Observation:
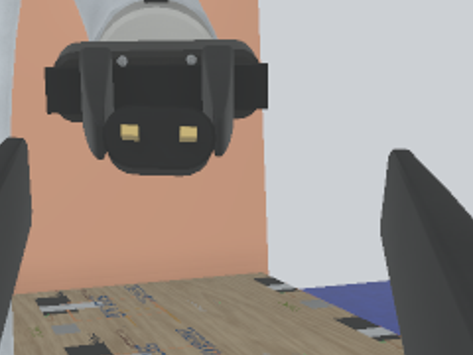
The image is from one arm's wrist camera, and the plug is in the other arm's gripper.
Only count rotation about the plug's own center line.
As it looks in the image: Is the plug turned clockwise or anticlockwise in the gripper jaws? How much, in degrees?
clockwise, 3 degrees
